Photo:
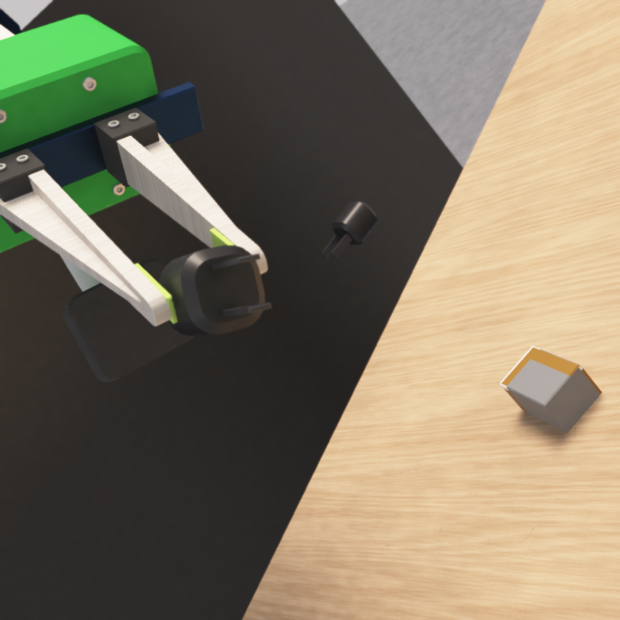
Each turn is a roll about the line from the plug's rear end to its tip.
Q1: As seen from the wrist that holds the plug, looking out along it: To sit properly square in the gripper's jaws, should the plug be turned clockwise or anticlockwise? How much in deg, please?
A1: 13° clockwise

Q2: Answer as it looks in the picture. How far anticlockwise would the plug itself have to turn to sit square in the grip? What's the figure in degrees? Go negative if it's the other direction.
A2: 13

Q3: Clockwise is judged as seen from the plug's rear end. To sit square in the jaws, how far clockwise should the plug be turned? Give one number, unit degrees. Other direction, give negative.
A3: 13

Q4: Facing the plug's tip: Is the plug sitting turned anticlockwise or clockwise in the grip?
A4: Clockwise
